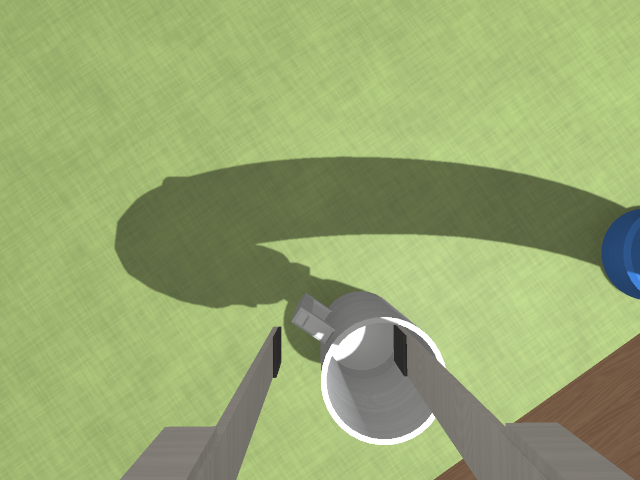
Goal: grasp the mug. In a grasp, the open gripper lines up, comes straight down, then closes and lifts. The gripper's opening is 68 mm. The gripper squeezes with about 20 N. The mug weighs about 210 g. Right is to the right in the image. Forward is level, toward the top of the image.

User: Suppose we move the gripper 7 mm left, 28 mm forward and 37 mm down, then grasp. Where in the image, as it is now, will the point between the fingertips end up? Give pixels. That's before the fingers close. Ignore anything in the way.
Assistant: [324, 287]

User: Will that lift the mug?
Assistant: No.

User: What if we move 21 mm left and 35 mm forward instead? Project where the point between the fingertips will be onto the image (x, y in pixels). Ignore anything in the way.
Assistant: [302, 286]

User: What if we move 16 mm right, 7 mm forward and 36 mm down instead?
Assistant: [355, 315]

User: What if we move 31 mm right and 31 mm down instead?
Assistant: [376, 326]

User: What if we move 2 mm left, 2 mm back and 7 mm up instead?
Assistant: [335, 352]

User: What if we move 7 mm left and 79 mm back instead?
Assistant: [326, 476]

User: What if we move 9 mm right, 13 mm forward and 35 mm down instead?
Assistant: [346, 307]

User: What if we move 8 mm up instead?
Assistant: [338, 348]

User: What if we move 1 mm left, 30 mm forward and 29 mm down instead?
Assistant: [333, 286]
